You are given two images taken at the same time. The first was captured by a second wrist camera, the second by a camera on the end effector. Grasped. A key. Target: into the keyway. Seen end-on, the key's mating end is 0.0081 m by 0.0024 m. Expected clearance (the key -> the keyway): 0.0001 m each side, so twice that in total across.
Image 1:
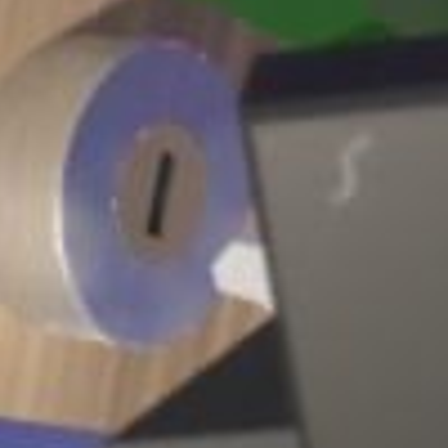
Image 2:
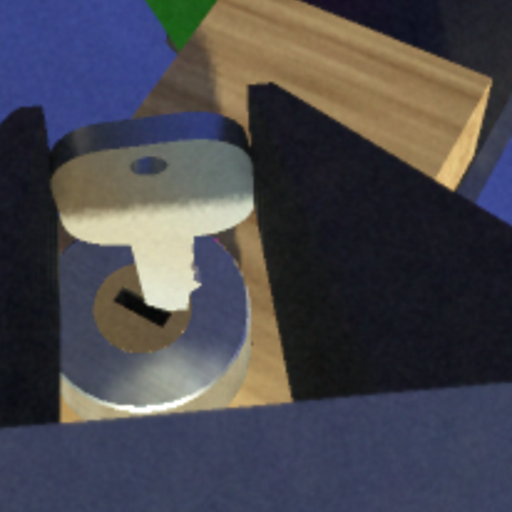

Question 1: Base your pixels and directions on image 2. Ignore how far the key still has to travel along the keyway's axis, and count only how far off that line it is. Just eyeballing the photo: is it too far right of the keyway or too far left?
It's too far right.

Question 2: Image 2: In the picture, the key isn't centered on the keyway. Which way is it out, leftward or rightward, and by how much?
Rightward, 4.9 mm

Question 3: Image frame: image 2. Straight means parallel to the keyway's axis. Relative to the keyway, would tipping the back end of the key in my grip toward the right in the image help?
Yes

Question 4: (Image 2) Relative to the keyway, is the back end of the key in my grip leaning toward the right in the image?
No

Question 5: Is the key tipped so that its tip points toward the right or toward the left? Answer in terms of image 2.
Its tip points toward the right.

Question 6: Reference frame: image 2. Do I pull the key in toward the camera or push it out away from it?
Push it out away from the camera, 4.6 mm.

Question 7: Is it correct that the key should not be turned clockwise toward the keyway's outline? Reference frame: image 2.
No

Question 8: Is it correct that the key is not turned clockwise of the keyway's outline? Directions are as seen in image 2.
Yes

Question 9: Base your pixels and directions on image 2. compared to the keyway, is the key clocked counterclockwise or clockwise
counterclockwise

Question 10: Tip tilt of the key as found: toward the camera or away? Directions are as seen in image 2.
As found, the tip is tilted 2° away from the camera.
